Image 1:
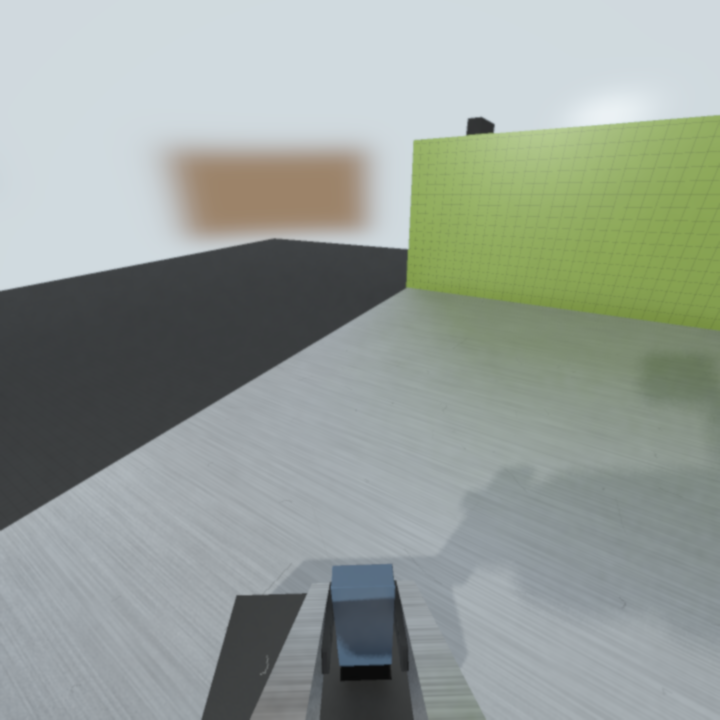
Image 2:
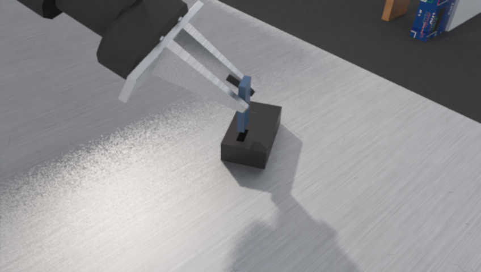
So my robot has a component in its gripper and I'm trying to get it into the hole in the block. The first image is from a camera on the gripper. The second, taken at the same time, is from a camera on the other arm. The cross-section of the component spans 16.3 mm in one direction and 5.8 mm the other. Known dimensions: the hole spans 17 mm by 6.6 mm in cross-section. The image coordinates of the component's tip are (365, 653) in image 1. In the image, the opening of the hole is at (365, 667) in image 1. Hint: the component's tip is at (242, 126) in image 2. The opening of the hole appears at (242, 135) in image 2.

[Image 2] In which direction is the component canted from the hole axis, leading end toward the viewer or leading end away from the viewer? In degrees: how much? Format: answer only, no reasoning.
0°
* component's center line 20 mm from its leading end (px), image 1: (364, 620)
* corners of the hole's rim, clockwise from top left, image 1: (340, 656), (390, 654), (392, 679), (339, 681)
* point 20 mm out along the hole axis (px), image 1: (364, 637)
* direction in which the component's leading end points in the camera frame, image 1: [0.02, 0.89, 0.46]
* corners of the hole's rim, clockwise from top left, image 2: (241, 128), (248, 129), (243, 142), (235, 140)
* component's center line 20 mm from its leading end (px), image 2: (243, 106)
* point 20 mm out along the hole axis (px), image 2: (243, 115)
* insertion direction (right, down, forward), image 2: [-0.03, 0.77, 0.64]
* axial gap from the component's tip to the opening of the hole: 9.6 mm
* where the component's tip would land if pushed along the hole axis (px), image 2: (242, 135)
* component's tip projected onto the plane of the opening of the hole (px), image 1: (365, 667)
